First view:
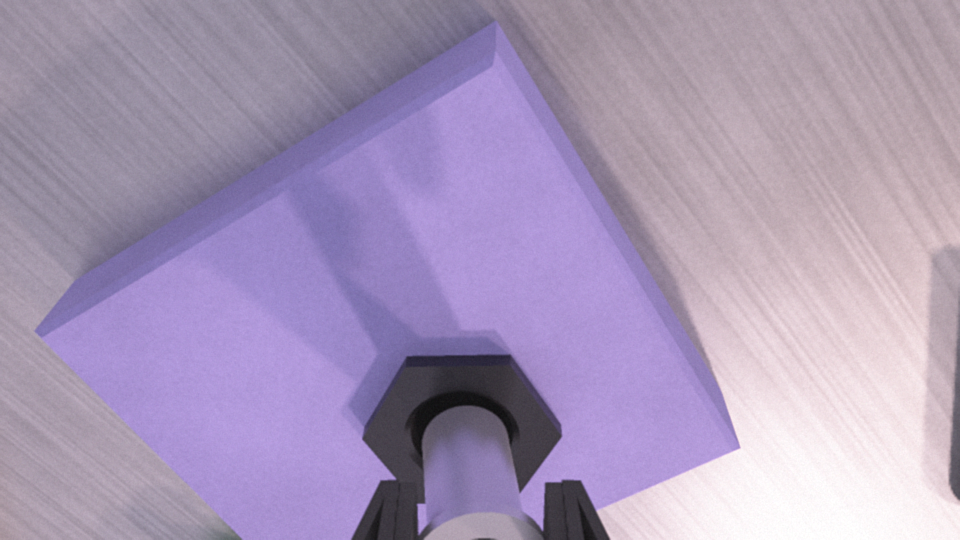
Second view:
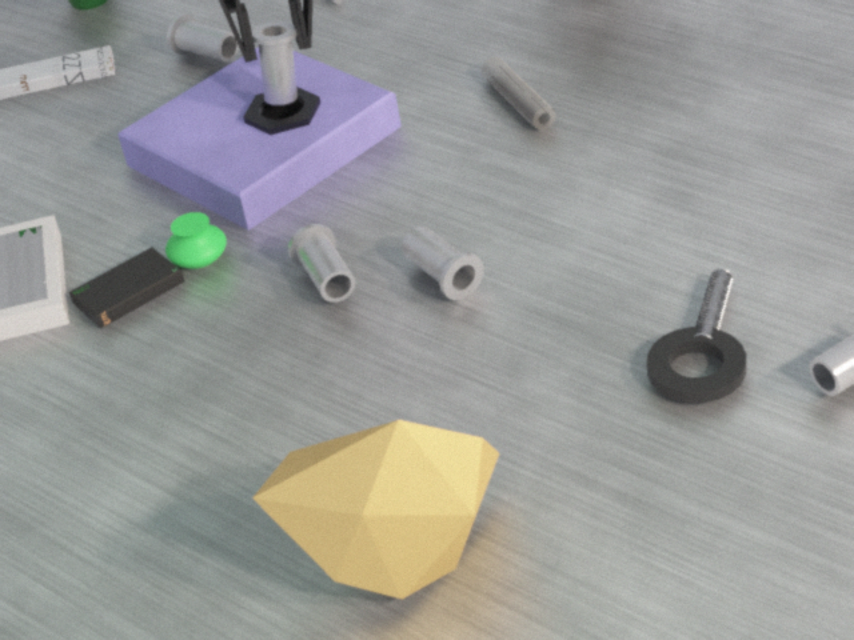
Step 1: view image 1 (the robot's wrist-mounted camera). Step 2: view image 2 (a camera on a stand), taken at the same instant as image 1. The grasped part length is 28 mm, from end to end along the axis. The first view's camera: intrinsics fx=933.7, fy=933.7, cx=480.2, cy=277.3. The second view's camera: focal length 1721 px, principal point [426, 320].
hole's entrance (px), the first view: [461, 437]
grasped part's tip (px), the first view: [465, 442]
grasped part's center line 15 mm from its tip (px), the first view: [473, 503]
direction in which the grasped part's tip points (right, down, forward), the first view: [-0.09, -0.40, 0.91]
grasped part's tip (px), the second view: [280, 97]
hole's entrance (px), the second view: [281, 106]
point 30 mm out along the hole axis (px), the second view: [266, 41]
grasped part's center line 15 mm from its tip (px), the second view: [277, 62]
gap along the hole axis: 0.31 cm
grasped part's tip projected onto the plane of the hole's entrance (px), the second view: [282, 104]
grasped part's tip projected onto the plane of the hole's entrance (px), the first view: [466, 429]

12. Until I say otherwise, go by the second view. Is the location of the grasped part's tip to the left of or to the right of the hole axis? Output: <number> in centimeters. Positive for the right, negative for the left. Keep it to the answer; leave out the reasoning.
0.06

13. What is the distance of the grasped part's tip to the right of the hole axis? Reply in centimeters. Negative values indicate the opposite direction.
0.06

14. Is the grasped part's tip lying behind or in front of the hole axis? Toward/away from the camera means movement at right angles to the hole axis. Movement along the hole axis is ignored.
behind

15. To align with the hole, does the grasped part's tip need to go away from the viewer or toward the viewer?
toward

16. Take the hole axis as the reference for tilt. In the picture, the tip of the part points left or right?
left

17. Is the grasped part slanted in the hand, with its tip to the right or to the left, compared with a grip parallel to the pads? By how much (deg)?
5° left

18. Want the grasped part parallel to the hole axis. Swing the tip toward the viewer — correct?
no

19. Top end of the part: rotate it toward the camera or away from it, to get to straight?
Toward

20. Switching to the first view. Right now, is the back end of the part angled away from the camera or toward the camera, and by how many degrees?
Toward the camera, 6 degrees

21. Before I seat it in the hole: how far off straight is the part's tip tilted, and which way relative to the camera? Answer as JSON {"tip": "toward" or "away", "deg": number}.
{"tip": "away", "deg": 6}
